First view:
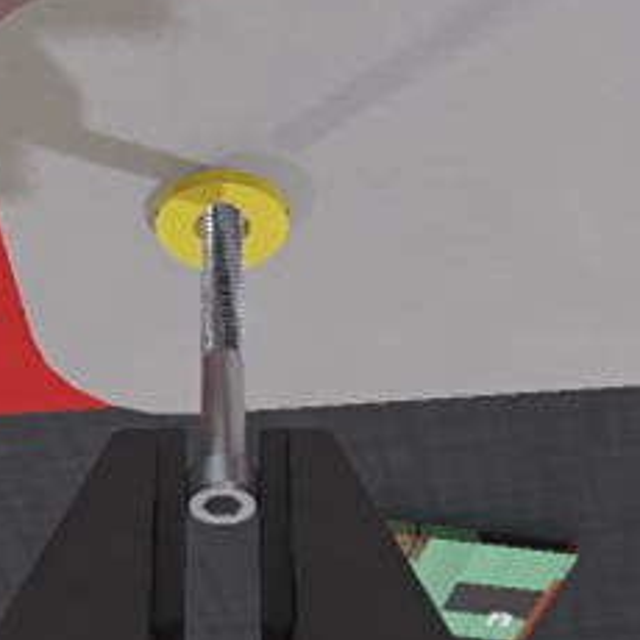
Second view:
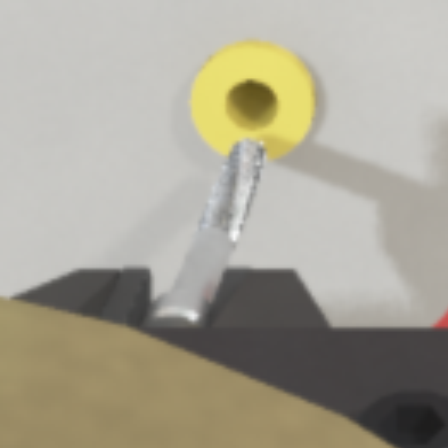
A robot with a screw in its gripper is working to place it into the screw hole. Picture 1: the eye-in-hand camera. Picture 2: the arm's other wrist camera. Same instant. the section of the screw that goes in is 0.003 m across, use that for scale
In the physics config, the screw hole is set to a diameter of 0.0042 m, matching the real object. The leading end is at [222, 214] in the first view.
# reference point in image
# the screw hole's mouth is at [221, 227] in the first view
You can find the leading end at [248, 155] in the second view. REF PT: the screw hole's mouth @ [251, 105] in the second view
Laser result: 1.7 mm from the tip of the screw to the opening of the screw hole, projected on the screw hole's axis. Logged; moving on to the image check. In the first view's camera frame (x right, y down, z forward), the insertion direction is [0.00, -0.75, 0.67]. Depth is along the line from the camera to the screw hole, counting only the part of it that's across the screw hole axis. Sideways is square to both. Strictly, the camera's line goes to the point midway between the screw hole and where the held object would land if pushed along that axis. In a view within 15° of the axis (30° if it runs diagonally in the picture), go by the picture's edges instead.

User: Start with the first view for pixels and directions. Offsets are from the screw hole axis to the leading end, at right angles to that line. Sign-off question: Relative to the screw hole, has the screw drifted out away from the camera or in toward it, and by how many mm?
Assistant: In toward the camera, 3.3 mm
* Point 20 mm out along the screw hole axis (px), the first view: [221, 457]
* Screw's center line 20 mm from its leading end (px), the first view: [222, 450]
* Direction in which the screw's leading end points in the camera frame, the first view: [0.00, -0.75, 0.66]
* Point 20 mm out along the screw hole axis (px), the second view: [194, 243]
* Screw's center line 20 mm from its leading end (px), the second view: [189, 305]
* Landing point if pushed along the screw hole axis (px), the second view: [252, 145]
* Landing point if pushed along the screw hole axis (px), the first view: [222, 196]

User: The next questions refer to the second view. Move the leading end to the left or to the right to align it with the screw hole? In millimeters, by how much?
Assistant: Left, 1.2 mm

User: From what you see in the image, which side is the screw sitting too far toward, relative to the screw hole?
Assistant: The right
